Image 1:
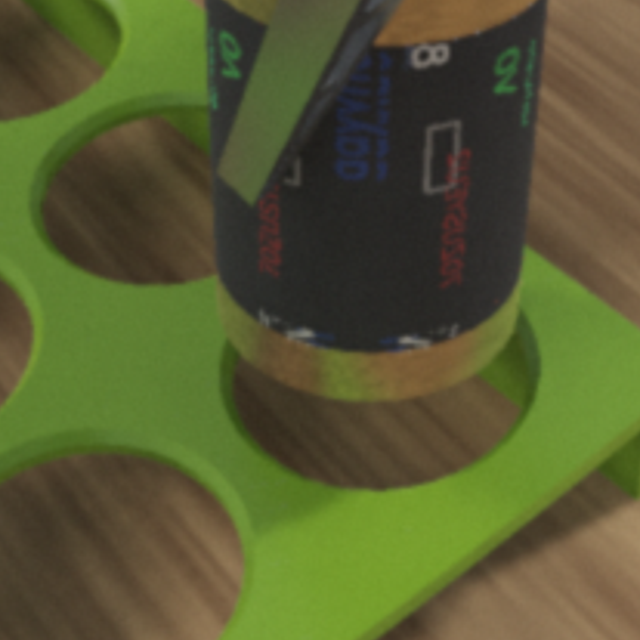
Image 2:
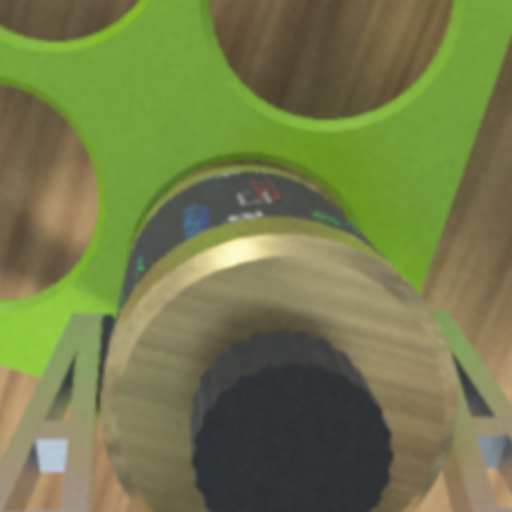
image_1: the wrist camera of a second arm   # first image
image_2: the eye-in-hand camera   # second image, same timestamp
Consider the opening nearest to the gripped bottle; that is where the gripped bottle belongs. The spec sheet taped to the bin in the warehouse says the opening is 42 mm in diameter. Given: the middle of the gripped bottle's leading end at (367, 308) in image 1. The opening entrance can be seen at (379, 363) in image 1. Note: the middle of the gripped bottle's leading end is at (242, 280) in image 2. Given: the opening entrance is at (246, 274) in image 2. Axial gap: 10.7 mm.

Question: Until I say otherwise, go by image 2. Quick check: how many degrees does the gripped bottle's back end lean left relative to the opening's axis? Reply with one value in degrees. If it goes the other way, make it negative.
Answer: -8
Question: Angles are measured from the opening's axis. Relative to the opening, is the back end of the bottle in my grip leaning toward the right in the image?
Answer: Yes
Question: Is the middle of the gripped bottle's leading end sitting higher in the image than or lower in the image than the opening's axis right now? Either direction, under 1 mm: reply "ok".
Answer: Higher
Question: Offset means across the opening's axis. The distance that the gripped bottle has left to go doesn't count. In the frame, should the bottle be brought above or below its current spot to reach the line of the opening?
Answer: Below
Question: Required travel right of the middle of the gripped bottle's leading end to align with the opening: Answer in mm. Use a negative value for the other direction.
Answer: -0.1
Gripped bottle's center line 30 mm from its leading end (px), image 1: (372, 125)
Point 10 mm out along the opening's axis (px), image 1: (376, 315)
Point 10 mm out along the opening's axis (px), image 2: (242, 287)
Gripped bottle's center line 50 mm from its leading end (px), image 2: (267, 368)
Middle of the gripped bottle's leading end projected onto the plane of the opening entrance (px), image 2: (247, 266)
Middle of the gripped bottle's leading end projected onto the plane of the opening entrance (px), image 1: (370, 358)
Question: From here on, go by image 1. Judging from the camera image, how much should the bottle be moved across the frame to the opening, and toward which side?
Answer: 1.2 mm toward the right
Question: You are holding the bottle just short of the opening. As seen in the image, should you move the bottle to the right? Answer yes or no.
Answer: Yes
